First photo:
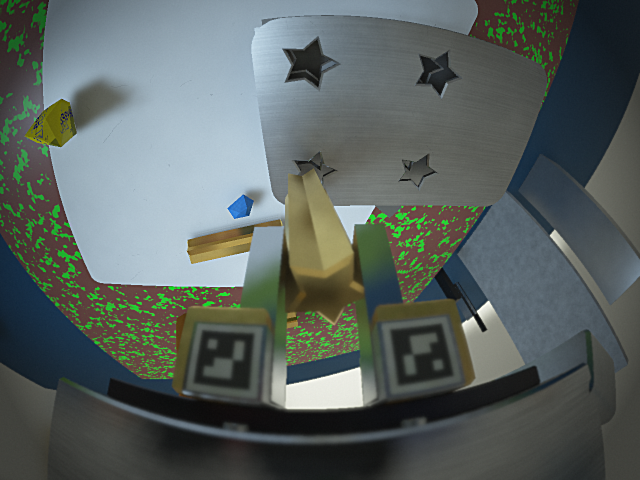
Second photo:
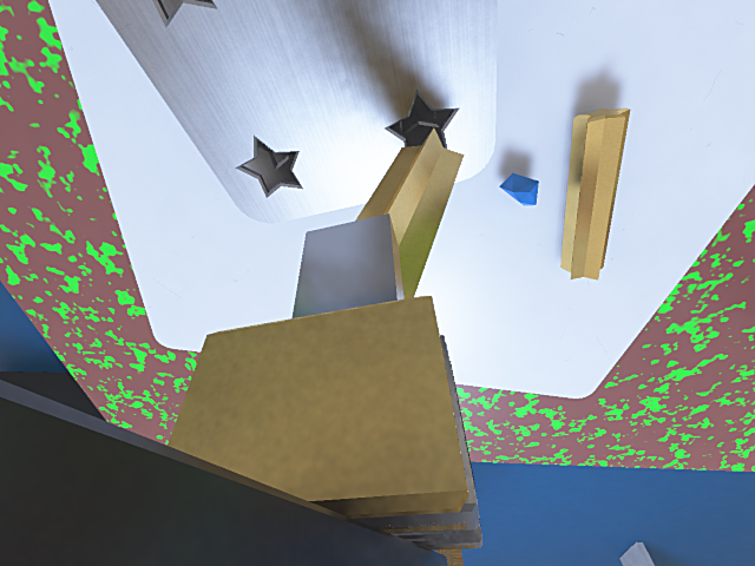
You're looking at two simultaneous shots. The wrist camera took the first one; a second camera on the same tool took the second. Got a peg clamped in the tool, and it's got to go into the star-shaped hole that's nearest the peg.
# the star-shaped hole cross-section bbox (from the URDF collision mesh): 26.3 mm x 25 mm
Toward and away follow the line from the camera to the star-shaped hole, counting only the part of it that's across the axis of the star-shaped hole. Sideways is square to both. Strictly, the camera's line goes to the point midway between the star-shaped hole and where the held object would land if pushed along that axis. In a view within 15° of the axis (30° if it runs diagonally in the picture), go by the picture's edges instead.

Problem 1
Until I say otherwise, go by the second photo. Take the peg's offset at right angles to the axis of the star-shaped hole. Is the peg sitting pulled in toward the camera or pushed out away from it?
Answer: Pushed out away from the camera, 5.4 mm.
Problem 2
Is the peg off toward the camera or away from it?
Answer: away
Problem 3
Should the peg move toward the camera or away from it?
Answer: toward
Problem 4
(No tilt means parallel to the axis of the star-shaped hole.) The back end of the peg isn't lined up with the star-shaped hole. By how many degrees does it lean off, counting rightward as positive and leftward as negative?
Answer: -19.2°
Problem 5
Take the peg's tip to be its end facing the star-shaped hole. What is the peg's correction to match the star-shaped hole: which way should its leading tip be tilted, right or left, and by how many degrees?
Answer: Left, 19.2 degrees
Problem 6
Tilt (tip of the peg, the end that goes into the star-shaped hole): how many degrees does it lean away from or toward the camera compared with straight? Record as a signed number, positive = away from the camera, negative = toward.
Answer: 8.8°
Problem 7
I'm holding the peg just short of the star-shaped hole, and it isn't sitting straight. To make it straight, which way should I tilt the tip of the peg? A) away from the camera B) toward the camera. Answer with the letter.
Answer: B
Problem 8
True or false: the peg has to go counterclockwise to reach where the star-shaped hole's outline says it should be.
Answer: True.
